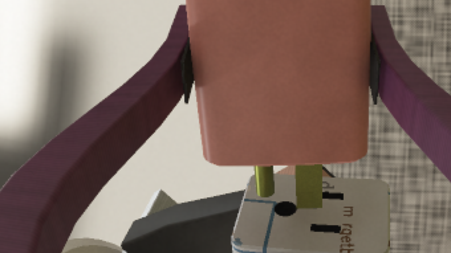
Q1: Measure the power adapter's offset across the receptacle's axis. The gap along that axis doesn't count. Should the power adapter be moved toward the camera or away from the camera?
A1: toward the camera
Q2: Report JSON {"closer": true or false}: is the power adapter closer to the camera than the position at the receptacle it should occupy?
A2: {"closer": false}
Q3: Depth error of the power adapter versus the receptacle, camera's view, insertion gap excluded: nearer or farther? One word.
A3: farther
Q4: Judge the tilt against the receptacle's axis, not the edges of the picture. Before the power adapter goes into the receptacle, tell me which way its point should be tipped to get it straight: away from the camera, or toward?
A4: Away
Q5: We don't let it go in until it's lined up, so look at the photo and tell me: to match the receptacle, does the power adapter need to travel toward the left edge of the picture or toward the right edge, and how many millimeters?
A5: Toward the right edge, 4.9 mm
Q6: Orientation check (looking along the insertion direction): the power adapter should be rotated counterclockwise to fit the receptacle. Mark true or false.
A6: False
